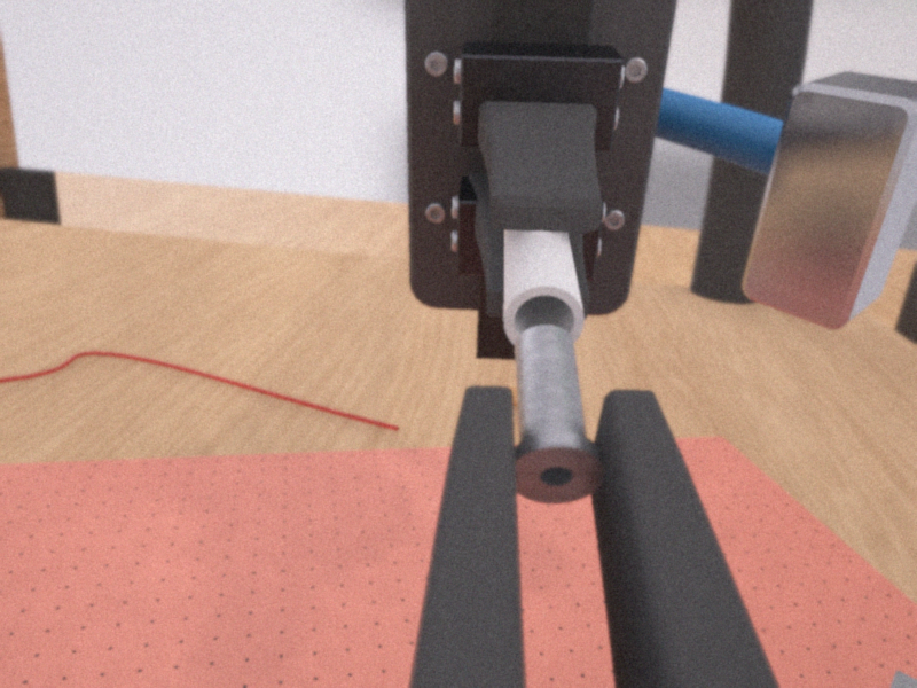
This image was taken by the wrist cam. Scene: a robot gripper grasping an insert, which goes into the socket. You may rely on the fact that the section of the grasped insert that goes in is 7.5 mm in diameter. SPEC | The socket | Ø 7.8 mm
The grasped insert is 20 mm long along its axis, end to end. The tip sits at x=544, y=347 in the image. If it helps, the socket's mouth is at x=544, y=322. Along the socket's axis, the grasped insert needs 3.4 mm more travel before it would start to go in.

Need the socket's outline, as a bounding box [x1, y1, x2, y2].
[513, 295, 574, 347]
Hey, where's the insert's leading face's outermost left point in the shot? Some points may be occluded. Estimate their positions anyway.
x=514, y=349
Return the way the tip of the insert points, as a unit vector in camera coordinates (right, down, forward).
[0.02, -0.68, 0.73]
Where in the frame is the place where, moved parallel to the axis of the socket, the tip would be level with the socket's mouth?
x=543, y=333
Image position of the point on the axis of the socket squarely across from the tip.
x=545, y=335
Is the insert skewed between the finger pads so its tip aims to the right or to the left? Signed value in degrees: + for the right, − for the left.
0
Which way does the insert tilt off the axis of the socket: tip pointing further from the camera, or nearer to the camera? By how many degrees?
12° nearer
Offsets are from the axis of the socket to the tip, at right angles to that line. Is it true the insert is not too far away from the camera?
No
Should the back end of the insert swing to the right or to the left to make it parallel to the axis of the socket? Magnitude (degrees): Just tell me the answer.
0°
